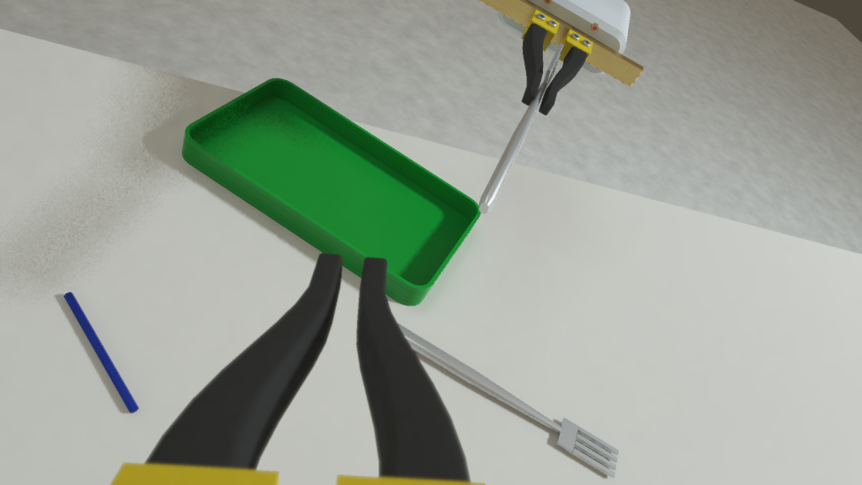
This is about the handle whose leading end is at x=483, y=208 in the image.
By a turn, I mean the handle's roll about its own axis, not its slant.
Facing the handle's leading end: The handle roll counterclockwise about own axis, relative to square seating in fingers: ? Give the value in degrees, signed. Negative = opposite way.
15
